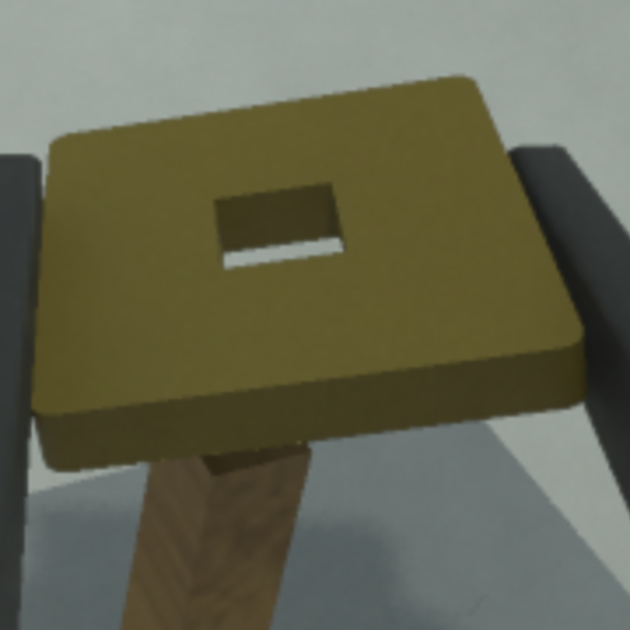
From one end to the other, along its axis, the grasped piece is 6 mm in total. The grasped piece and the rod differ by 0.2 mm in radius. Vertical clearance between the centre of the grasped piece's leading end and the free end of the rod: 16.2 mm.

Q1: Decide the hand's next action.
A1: Tilt the grasped piece's tail end 18 deg to the right, pivoting on its bottom. Turn it 24 deg anticlockwise, as seen from its tail end. Move the grasped piece 0.0019 m to the left and 0.0030 m nearer to the camera. Then push it straight on.
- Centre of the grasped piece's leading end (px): (286, 280)
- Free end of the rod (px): (236, 423)
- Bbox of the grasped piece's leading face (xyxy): [42, 125, 594, 479]
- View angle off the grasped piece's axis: 54 deg
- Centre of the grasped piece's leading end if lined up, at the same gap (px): (263, 295)
